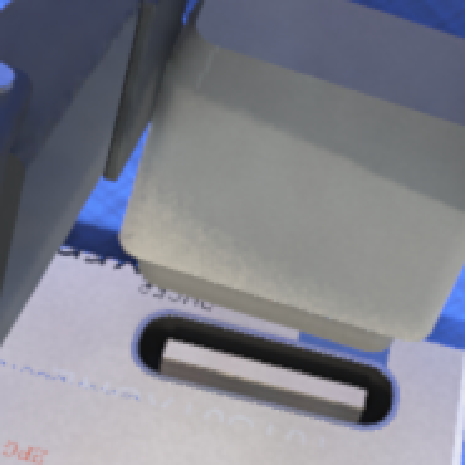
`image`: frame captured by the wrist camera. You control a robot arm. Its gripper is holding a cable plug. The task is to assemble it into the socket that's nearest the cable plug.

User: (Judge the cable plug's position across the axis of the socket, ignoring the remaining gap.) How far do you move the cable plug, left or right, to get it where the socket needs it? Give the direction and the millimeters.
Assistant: 2.0 mm right

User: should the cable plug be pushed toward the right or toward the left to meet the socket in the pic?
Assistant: toward the right

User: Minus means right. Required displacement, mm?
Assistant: -2.0 mm

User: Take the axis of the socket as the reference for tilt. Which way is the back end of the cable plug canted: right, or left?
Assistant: It's canted right.

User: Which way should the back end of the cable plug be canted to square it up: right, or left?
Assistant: It should be canted left.
